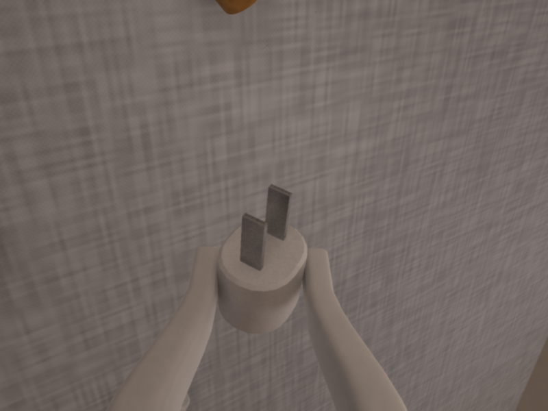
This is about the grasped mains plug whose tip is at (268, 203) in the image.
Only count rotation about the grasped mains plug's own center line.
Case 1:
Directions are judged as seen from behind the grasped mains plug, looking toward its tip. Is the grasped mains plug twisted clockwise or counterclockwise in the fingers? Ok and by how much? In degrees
30° counterclockwise
